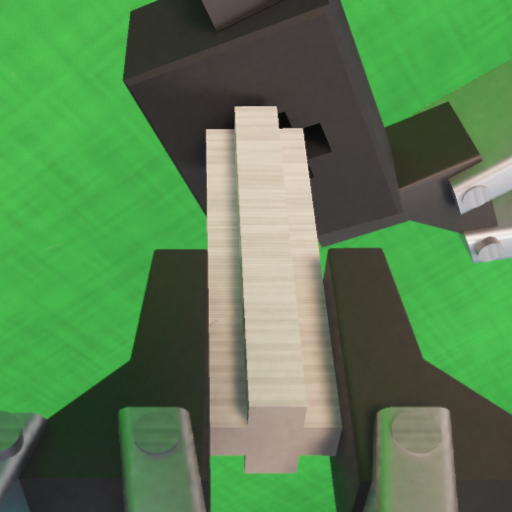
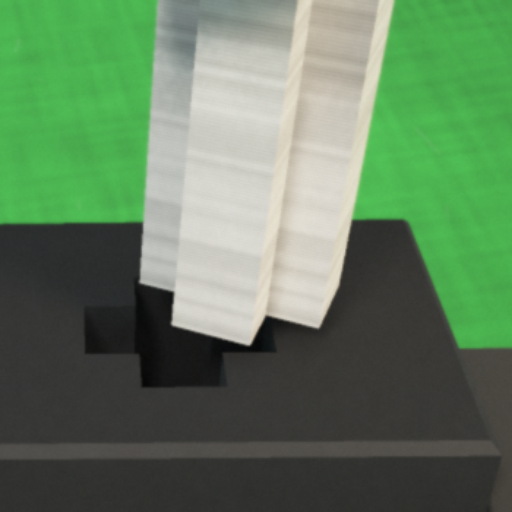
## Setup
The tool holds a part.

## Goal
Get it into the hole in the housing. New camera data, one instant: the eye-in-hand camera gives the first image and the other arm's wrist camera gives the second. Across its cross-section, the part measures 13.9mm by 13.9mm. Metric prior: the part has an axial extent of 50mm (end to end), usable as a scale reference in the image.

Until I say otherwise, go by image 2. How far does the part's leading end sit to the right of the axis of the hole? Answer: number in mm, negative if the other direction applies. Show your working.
Tip at (239, 284), hole at (177, 328)
Gap along the axis ≈ 2.2 mm
Pushed straight in, it lands at (236, 307)
Its miss has a component of 57.2 px to the right
Scale that way ≈ 13.15 px/mm
Offset = 57.2 / 13.15 = 4.3 mm
=> 4.3
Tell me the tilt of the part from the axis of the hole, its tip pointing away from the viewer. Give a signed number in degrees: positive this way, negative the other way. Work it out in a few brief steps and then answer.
If it were straight, the part would be seen about 56° from end-on
It's seen about 55° from end-on
Its back end leans 56 - 55 = 1° toward the viewer, so its tip points away from the viewer
=> 1
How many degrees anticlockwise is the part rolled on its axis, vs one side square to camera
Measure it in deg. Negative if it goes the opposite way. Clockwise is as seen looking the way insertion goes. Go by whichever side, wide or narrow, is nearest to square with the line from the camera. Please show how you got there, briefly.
Across its tip, its midline runs from (153, 262) to (328, 306)
Square to the camera, that would run from (148, 274) to (331, 294)
So it's rolled about 13° clockwise
=> -13
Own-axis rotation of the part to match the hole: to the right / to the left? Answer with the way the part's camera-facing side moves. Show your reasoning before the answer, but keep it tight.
Across its tip, its midline runs from (153, 262) to (328, 306)
Matched to the hole, that would run from (147, 283) to (330, 284)
So it's rolled about 23° to the left
=> Right
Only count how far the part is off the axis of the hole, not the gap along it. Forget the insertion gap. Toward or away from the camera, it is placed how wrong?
Too far away from the camera
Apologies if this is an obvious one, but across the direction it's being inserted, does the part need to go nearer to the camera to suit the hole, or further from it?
nearer
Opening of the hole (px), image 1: (280, 151)
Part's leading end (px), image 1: (253, 145)
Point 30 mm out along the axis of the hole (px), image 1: (292, 308)
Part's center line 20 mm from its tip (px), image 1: (260, 242)
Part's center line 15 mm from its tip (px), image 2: (262, 103)
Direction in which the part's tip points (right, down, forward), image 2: [0.00, 0.75, 0.66]
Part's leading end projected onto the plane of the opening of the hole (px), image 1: (253, 135)
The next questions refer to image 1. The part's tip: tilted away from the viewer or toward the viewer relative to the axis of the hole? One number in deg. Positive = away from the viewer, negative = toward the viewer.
2
